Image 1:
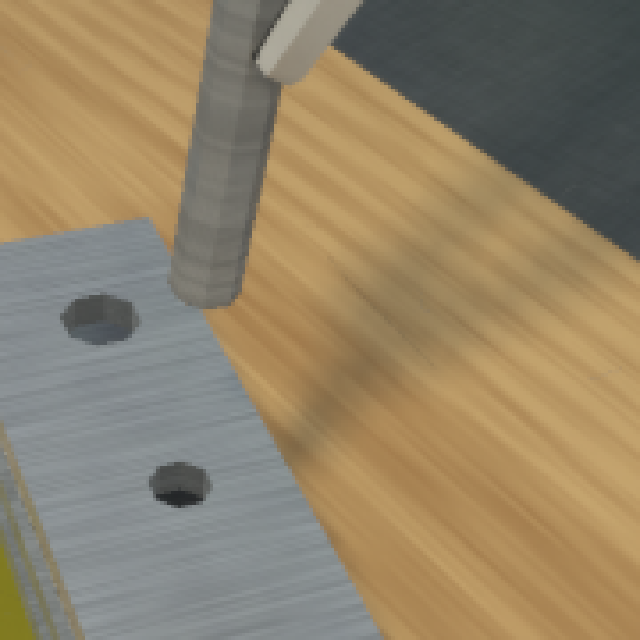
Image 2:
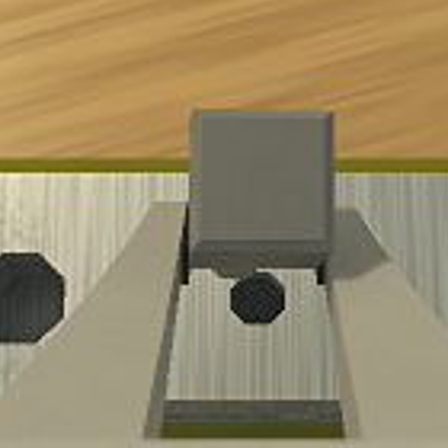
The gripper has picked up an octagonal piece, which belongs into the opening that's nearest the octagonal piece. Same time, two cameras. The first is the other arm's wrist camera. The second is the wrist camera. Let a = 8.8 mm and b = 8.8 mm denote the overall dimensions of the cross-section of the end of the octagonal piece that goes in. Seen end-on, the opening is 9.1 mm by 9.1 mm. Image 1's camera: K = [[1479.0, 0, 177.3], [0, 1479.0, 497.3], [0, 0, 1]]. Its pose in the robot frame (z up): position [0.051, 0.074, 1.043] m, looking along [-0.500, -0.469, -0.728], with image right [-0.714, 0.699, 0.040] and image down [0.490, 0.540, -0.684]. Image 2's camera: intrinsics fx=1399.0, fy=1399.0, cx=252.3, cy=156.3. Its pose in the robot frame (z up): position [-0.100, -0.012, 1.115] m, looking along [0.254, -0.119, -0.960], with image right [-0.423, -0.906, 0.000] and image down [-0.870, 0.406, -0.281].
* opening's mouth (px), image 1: x=180, y=484
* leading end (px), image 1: x=203, y=291
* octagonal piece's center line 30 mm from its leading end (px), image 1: x=242, y=76
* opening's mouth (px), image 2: x=257, y=298
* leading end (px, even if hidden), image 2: x=234, y=248
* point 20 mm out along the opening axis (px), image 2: x=258, y=274
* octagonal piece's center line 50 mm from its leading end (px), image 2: x=252, y=203
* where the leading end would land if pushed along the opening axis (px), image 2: x=237, y=299
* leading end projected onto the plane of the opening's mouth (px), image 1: x=189, y=500
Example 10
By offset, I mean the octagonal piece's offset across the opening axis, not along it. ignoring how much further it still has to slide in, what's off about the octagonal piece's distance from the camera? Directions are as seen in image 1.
it's too close
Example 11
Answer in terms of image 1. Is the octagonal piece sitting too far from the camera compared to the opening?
No
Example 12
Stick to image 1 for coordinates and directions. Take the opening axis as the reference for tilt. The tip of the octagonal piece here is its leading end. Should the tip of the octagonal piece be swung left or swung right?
It should be swung right.
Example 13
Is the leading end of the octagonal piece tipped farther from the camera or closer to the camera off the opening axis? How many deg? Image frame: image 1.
closer, 6 deg
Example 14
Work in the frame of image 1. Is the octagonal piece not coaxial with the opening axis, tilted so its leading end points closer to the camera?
yes
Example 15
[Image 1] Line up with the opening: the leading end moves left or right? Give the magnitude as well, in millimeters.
left, 1 mm
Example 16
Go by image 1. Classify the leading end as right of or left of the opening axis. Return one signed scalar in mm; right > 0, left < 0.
1
